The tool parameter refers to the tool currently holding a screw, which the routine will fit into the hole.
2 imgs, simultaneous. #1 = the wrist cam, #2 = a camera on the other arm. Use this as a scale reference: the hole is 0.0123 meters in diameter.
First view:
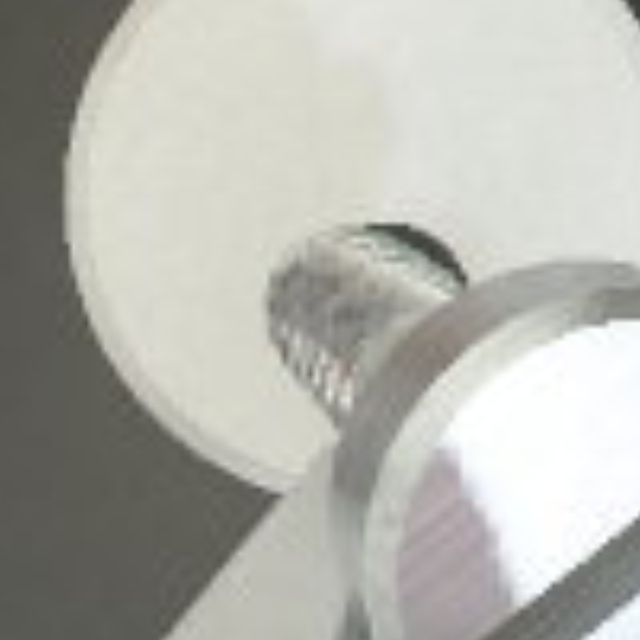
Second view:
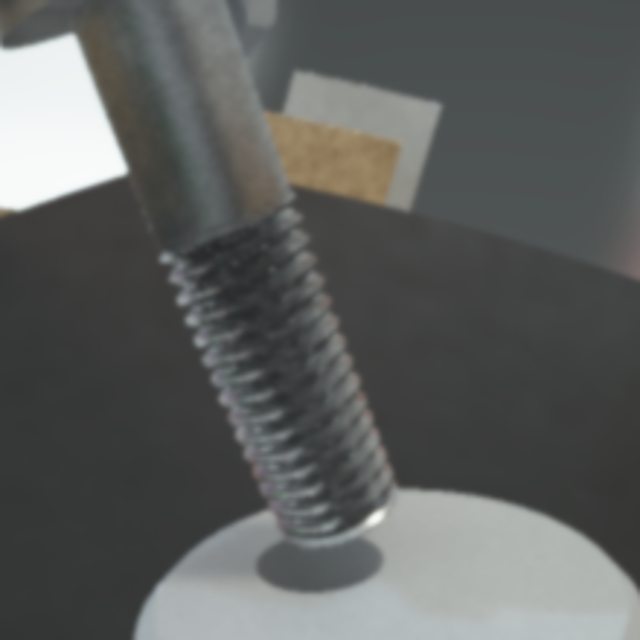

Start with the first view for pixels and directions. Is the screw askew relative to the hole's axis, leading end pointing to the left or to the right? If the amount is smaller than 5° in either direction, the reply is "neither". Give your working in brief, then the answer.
Leading end at x=344, y=306
50 mm back along its center line: x=571, y=505
If it were straight, that would be at x=259, y=368
The difference has a component of 307.3 px to the right
At about 22.26 px/mm, that's 307.3 / 22.26 = 13.8 mm
Its rear end leans asin(13.8 / 50) = 16° that way, so its leading end points to the left
Answer: Left
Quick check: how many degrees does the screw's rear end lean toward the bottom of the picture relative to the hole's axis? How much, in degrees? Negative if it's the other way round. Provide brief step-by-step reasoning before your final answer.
Leading end at x=344, y=306
50 mm back along its center line: x=571, y=505
If it were straight, that would be at x=259, y=368
The difference has a component of 149.7 px toward the bottom of the picture
At about 22.23 px/mm, that's 149.7 / 22.23 = 6.7 mm
Its rear end leans asin(6.7 / 50) = 8° that way, so its leading end points toward the top of the picture
Answer: +8
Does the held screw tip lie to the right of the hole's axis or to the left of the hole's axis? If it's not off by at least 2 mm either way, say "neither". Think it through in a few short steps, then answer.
Leading end at x=344, y=306, hole at x=387, y=306
Gap along the axis ≈ 4.0 mm
Pushed straight in, it lands at x=348, y=303
Its miss has a component of 38.9 px to the left
Scale that way ≈ 13.6 px/mm
Offset = 38.9 / 13.6 = 2.9 mm
Answer: Left
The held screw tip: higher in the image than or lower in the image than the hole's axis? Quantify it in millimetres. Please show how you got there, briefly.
Leading end at x=344, y=306, hole at x=387, y=306
Gap along the axis ≈ 4.0 mm
Pushed straight in, it lands at x=348, y=303
Its miss has a component of 3.3 px toward the top of the picture
Scale that way ≈ 13.7 px/mm
Offset = 3.3 / 13.7 = 0.2 mm
Answer: 0.2 mm higher
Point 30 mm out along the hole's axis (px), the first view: x=360, y=334
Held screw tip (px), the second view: x=340, y=513
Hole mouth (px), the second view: x=319, y=560
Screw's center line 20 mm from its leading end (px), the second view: x=263, y=321
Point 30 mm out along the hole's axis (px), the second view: x=304, y=237
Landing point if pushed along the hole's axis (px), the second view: x=342, y=550
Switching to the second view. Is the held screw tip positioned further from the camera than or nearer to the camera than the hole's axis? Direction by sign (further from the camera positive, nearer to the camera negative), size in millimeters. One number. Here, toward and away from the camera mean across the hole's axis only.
+1.8
